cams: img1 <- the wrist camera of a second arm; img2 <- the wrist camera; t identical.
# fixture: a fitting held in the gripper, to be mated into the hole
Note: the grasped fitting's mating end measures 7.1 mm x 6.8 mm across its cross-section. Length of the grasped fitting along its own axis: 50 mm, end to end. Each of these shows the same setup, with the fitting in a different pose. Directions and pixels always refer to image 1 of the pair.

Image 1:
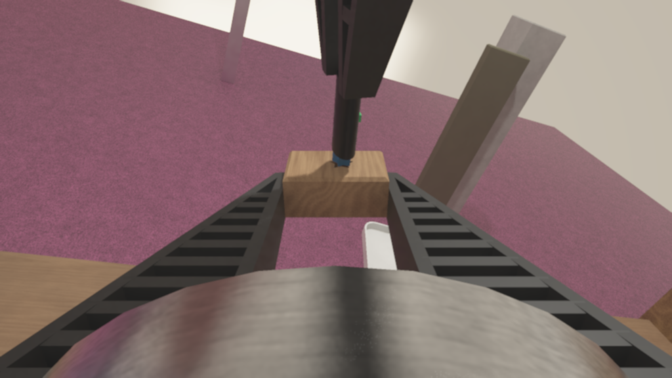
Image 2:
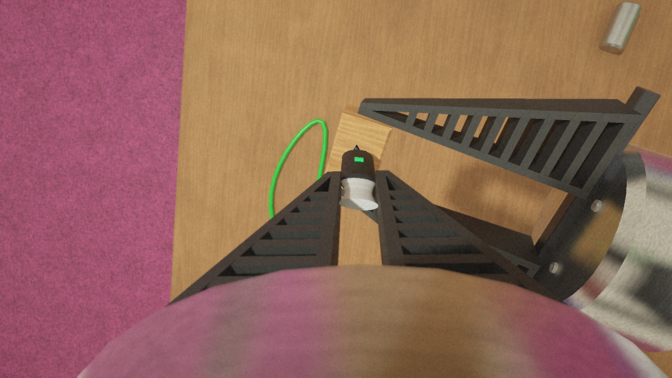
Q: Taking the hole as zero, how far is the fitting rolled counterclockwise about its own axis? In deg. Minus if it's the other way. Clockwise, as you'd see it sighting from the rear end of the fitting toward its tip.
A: 11
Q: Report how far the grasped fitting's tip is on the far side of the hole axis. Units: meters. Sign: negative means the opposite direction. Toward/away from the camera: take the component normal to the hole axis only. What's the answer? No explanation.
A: 0.000

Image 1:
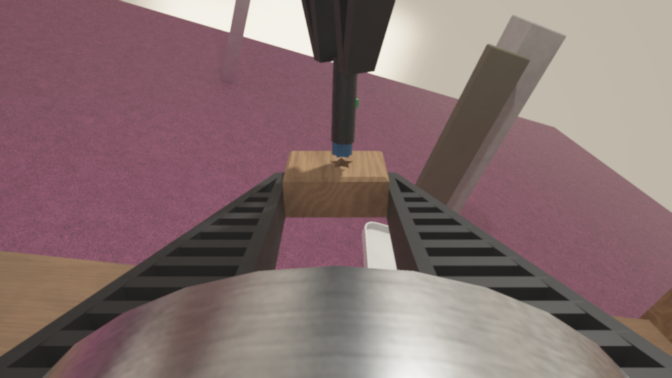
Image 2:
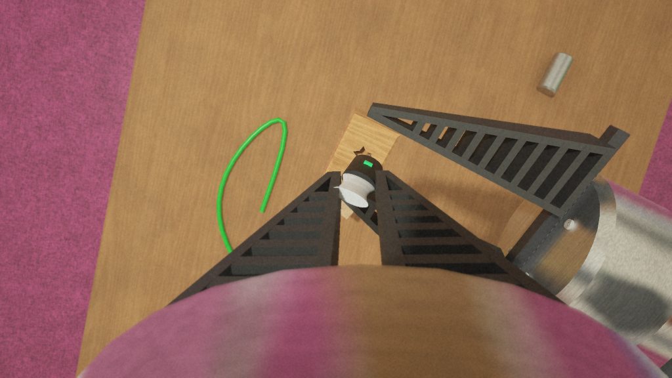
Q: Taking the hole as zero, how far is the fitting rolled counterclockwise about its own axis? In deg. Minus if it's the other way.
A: 3
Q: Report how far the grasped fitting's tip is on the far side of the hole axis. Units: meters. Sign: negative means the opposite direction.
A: -0.004

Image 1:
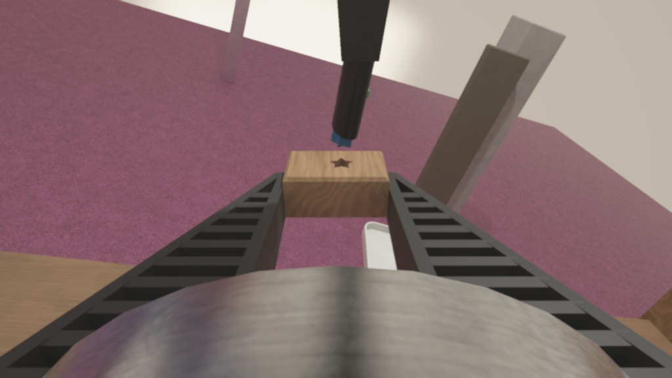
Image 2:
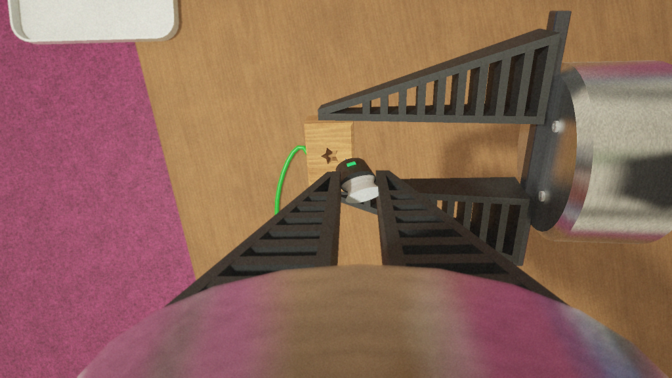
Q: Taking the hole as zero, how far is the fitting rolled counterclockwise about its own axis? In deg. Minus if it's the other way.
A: 14
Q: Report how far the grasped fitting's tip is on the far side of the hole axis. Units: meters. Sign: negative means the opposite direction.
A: -0.010

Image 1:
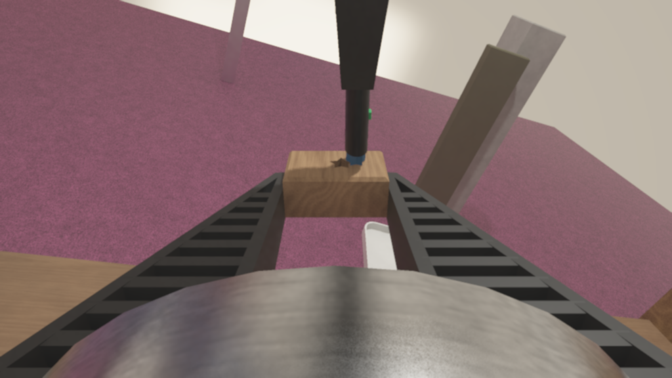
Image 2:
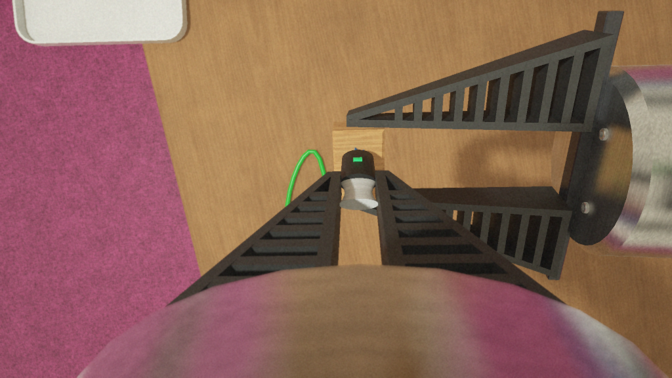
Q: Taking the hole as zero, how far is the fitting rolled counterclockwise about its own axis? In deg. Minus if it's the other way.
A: 0
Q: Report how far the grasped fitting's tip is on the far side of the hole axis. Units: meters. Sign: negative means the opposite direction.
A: 0.001

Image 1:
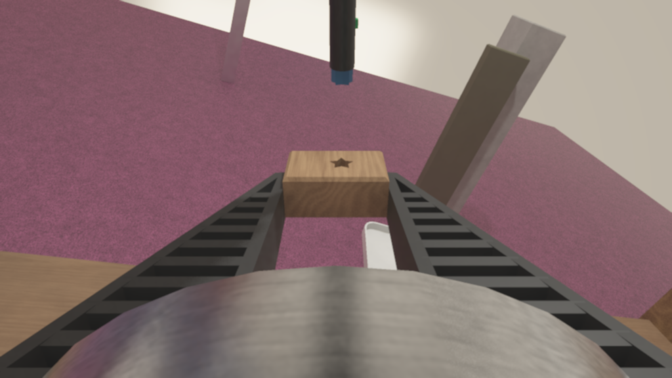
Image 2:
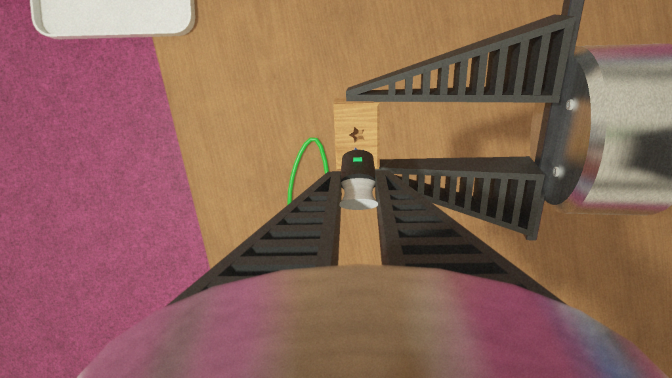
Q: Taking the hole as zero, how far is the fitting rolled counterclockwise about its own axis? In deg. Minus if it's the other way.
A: 0
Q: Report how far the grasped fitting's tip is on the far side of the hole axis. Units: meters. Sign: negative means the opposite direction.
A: 0.000

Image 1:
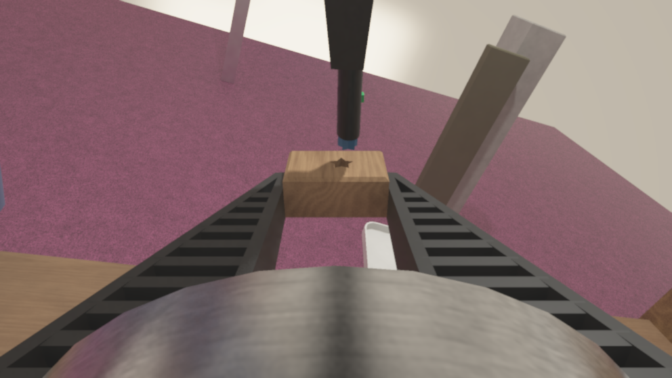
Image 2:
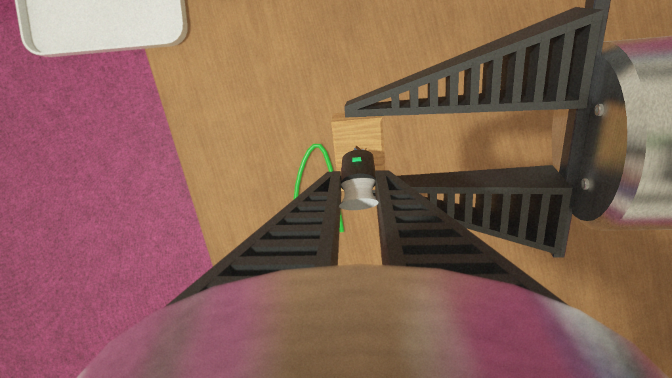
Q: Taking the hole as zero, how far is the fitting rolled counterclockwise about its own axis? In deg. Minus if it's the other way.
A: 2
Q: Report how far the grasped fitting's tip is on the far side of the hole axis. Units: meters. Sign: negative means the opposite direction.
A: 0.001
